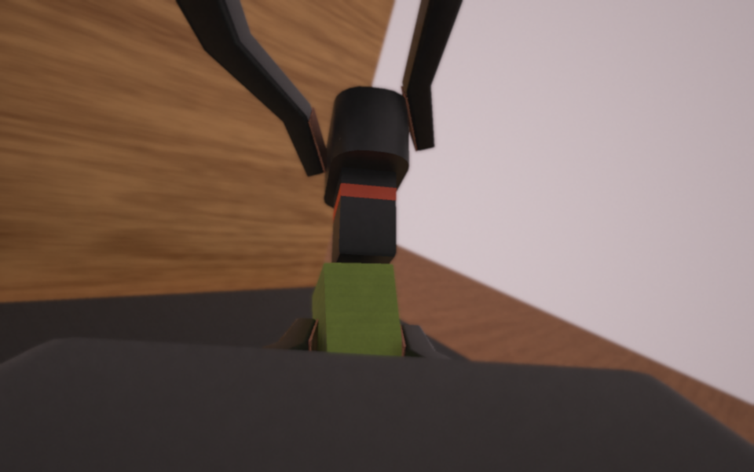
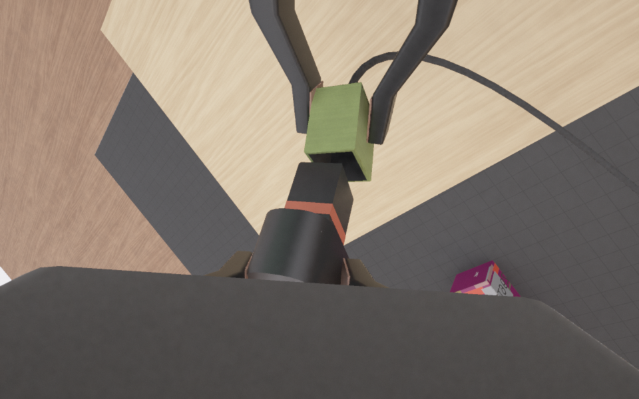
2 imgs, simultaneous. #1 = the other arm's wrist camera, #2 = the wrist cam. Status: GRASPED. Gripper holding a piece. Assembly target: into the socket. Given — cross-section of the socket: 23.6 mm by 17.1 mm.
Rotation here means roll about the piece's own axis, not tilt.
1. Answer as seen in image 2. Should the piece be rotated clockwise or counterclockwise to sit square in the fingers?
Clockwise
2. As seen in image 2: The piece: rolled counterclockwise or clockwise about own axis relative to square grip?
Counterclockwise
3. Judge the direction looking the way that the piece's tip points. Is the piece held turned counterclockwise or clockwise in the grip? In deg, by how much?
Counterclockwise, 19°
